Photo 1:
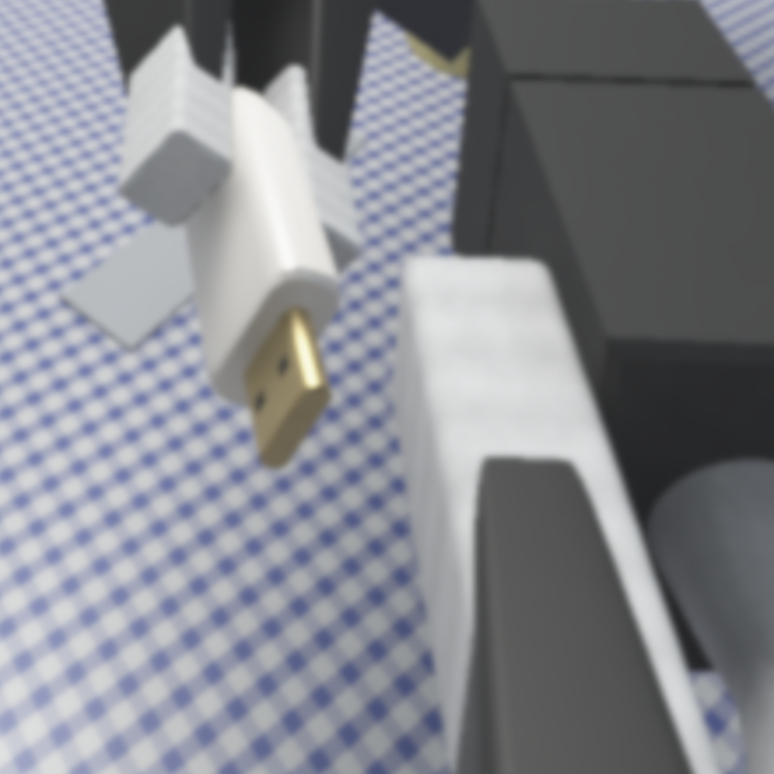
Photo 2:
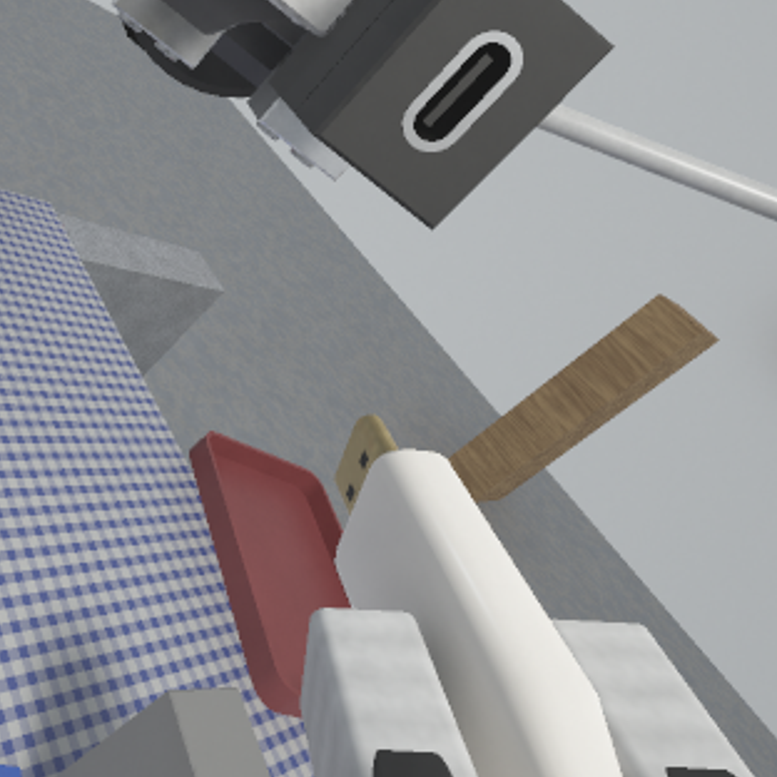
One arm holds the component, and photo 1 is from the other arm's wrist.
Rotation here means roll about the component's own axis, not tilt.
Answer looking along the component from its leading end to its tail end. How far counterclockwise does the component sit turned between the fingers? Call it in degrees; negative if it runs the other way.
10
